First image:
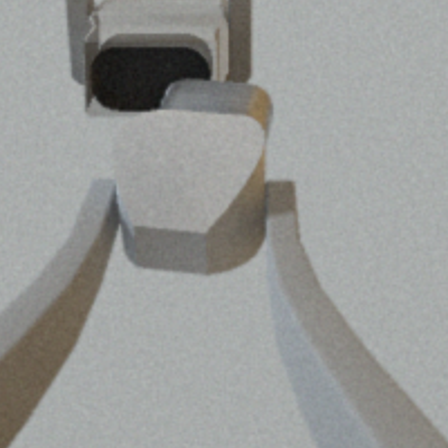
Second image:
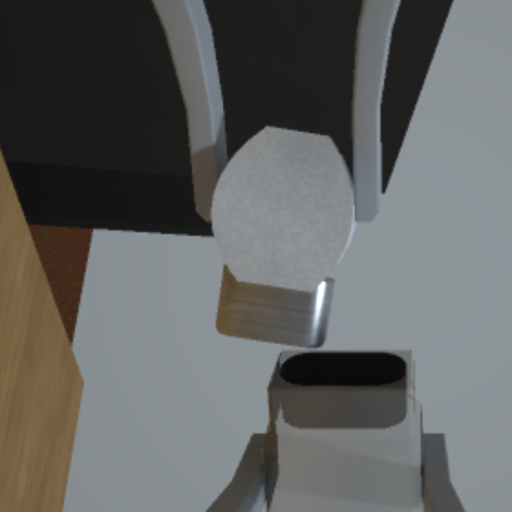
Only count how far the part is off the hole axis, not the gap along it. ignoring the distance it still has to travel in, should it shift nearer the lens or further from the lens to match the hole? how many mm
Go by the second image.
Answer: nearer the lens, 4.2 mm
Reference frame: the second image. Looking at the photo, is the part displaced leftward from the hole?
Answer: Yes
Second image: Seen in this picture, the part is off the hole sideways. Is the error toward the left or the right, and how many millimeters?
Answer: Toward the left, 11.5 mm
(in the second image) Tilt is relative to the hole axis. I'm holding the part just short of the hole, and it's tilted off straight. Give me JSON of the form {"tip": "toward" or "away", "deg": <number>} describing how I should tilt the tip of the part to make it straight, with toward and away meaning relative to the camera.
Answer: {"tip": "away", "deg": 13}
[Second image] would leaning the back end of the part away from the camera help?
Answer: no
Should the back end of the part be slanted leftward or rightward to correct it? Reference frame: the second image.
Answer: It should be slanted leftward.
